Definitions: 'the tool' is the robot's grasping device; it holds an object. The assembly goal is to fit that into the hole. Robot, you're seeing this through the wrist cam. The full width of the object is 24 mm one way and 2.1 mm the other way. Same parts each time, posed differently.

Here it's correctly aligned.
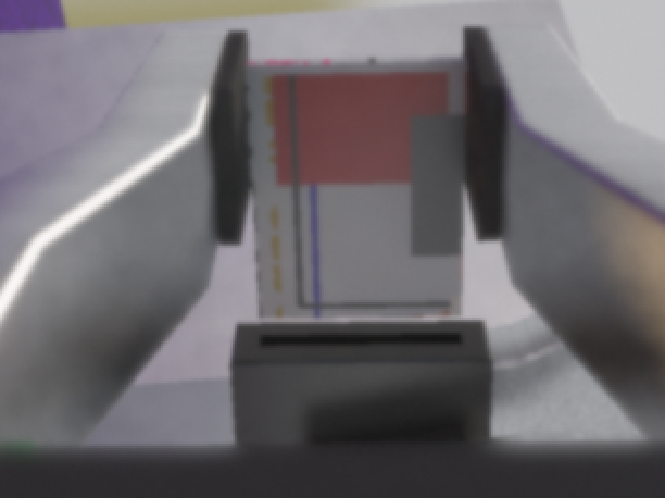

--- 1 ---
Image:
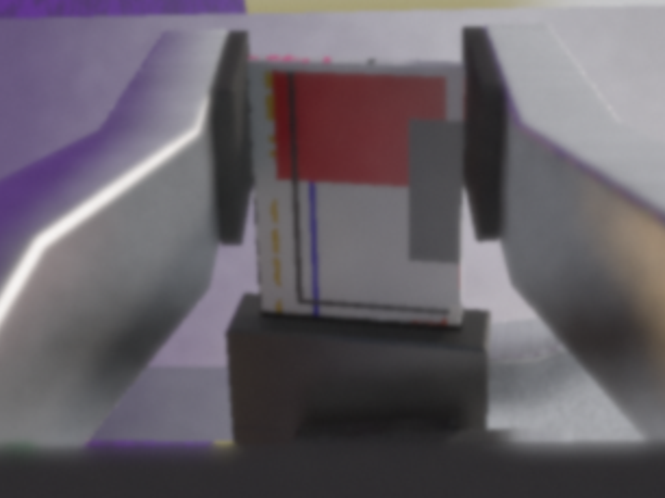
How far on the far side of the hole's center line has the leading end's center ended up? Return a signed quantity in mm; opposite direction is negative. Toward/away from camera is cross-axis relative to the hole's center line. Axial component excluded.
0.0
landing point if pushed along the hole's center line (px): (359, 318)
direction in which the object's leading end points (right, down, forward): [0.03, 0.93, 0.37]

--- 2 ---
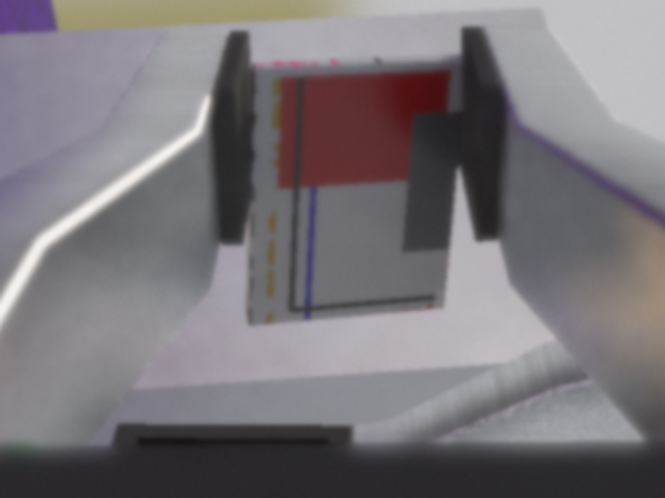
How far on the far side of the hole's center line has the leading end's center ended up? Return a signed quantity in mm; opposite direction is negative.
-1.2
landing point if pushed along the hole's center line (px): (346, 446)
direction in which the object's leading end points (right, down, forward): [-0.05, 0.93, 0.38]

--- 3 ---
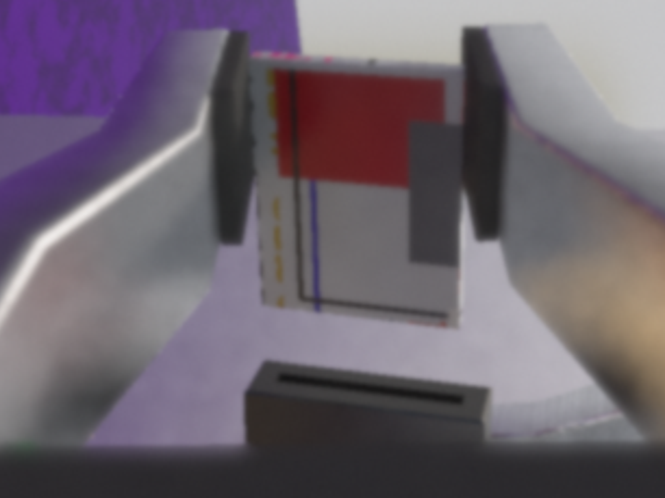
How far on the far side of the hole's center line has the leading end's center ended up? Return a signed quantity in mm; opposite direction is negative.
-7.0
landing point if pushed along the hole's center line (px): (359, 417)
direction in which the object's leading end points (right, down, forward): [0.03, 0.93, 0.37]

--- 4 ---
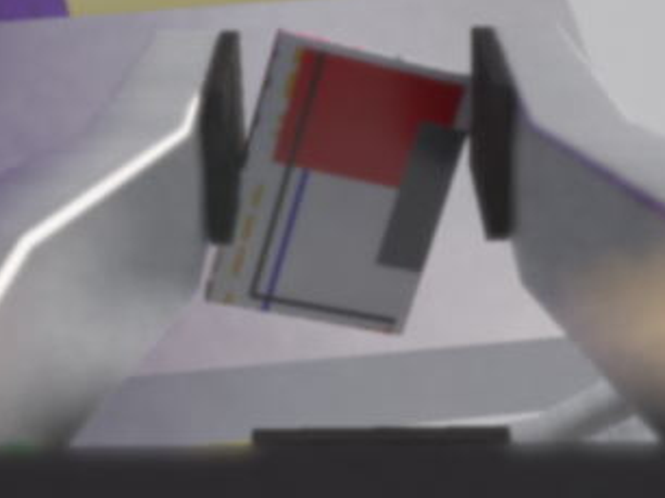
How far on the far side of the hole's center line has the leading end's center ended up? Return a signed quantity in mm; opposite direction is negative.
5.5
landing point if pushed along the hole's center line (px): (308, 421)
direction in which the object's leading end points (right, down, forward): [-0.28, 0.94, 0.22]

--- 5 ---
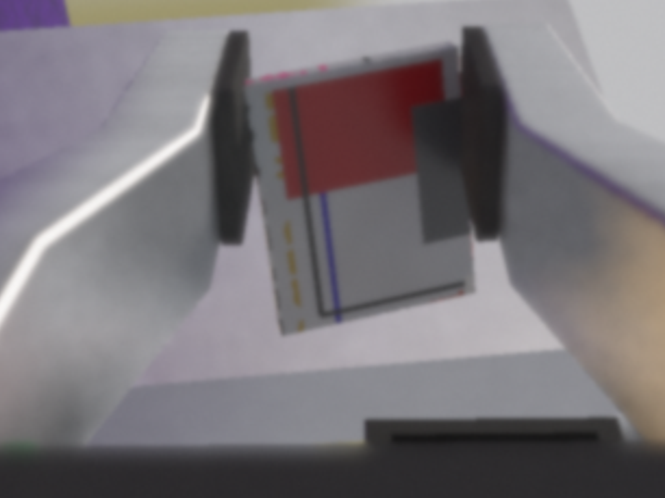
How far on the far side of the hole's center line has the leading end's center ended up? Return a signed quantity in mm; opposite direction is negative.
6.4
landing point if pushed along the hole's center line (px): (378, 401)
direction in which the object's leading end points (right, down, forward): [0.11, 0.91, 0.39]

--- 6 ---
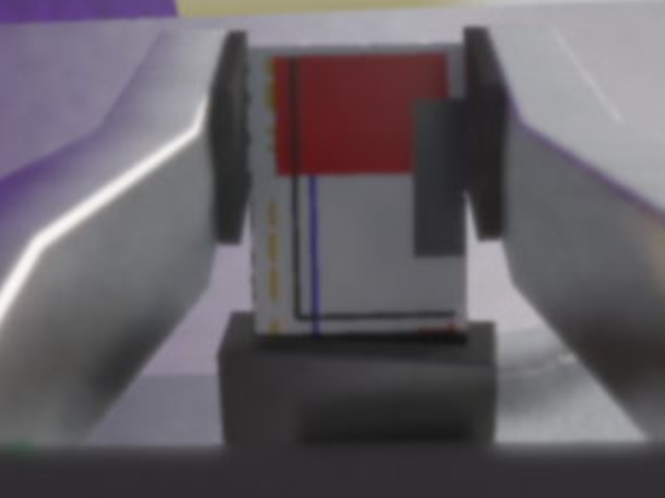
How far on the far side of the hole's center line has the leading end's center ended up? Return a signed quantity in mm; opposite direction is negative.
0.1
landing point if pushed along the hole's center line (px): (360, 334)
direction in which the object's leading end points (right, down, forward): [0.02, 1.00, 0.07]

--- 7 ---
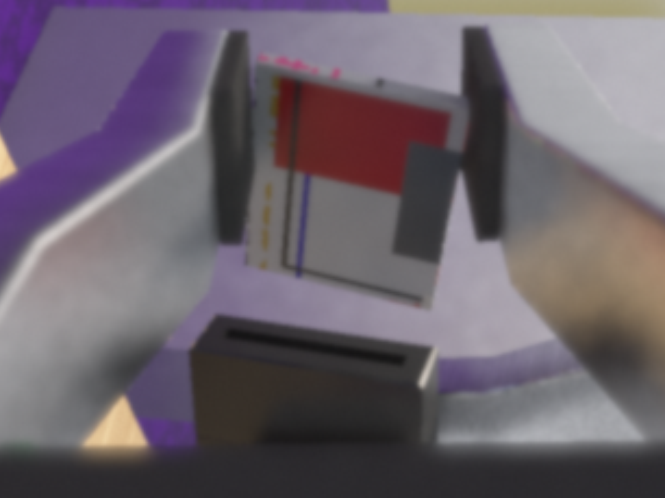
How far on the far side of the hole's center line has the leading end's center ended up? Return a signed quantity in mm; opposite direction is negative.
0.0
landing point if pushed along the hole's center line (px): (340, 345)
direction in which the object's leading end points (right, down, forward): [-0.07, 0.78, 0.62]
